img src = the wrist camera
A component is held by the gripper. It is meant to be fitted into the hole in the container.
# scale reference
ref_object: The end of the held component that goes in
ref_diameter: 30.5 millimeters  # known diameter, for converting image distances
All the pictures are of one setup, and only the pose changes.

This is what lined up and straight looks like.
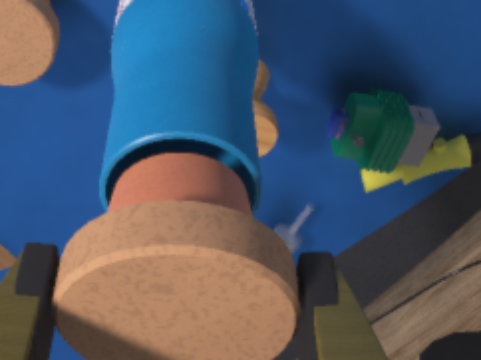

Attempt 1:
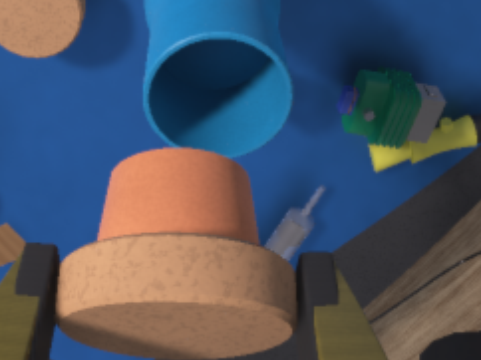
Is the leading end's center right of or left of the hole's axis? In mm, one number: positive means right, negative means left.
-8.1
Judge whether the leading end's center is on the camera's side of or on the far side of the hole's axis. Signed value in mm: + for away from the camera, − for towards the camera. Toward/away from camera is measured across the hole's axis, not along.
+4.6
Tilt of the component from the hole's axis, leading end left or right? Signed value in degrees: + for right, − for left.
+1
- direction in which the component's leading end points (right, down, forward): [0.04, -0.77, 0.63]

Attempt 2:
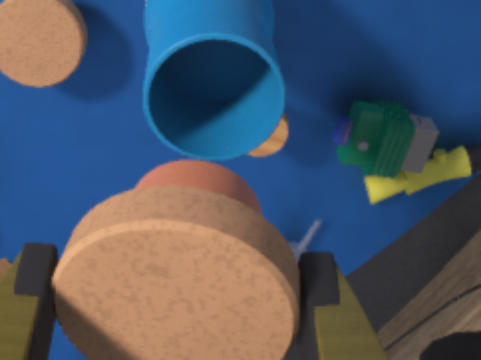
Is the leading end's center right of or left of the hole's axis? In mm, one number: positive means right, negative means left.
-5.0
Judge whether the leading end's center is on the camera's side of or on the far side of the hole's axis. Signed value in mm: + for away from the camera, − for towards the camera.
+12.2
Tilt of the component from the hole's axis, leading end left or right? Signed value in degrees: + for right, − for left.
+7
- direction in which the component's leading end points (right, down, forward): [0.18, -0.38, 0.91]

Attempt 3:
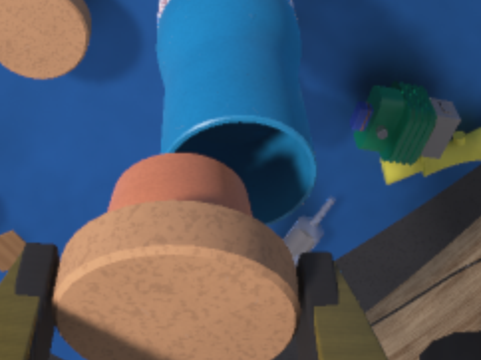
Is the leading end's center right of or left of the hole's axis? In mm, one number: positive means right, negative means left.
-12.2
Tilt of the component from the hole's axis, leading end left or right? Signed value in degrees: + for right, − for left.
0
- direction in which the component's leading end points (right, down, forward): [0.05, -0.54, 0.84]

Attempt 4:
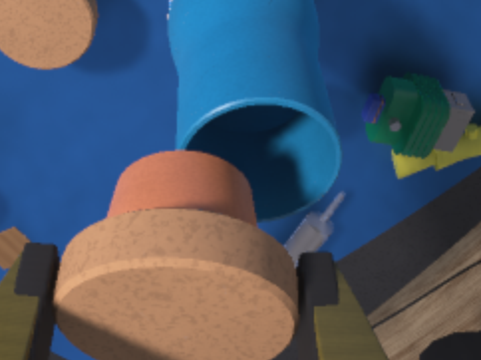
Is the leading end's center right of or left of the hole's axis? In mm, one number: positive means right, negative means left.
-15.4
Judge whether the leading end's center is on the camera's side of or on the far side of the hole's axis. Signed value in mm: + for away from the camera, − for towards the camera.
+5.2
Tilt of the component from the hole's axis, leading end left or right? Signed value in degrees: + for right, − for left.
+2
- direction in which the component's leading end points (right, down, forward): [0.08, -0.60, 0.79]

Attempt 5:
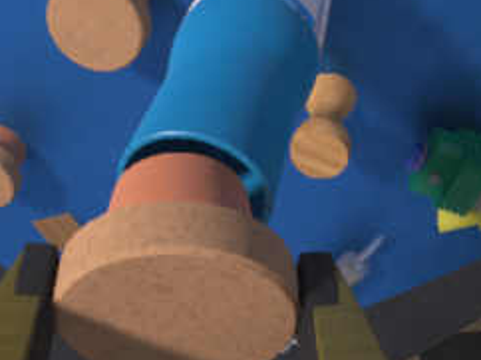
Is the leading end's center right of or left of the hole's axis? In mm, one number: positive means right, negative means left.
-1.8
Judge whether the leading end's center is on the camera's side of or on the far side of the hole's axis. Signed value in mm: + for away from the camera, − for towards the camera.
-1.0
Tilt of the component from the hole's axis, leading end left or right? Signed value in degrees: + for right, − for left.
-14
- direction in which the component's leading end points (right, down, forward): [0.05, -0.54, 0.84]

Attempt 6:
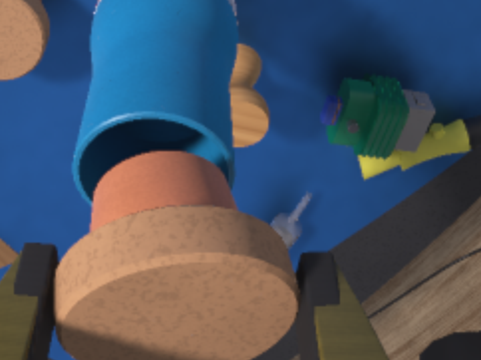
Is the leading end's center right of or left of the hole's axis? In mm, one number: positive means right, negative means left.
+1.9
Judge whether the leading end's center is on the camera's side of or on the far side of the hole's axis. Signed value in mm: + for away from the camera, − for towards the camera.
+1.5
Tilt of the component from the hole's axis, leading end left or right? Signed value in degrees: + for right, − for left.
-9
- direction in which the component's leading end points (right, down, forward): [-0.10, -0.58, 0.81]
